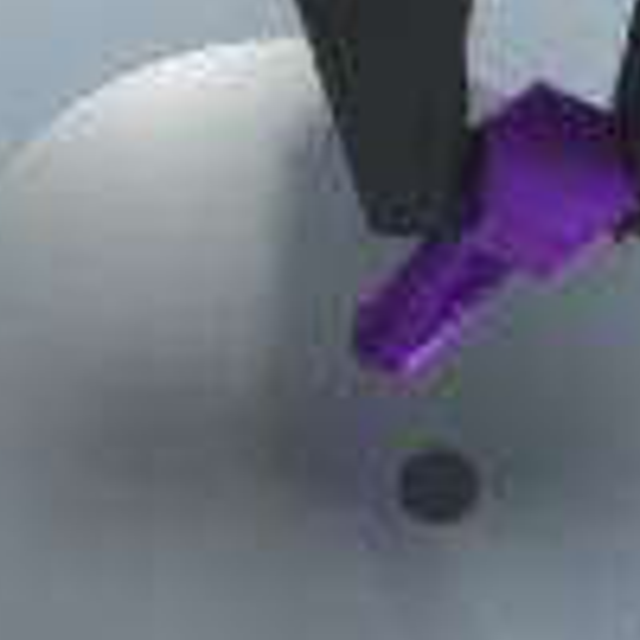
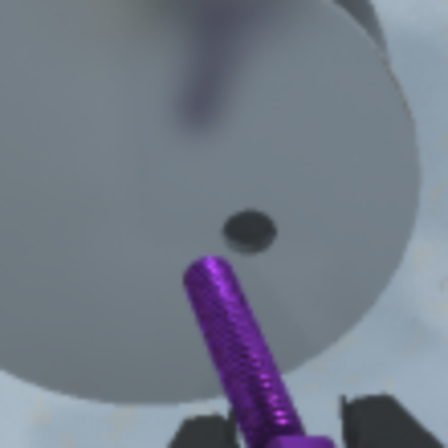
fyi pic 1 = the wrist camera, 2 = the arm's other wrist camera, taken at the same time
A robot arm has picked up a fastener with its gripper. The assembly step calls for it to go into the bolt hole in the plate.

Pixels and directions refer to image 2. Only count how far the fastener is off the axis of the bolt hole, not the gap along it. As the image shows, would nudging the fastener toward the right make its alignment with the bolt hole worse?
No

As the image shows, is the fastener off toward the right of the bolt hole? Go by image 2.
No

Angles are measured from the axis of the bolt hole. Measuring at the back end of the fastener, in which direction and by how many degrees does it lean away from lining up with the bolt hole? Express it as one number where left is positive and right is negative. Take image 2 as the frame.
-11°

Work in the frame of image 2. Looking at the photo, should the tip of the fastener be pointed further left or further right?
It should be pointed further right.

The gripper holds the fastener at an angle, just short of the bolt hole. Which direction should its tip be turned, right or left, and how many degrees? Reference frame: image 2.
Right, 11 degrees

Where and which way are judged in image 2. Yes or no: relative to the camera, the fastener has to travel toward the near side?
No
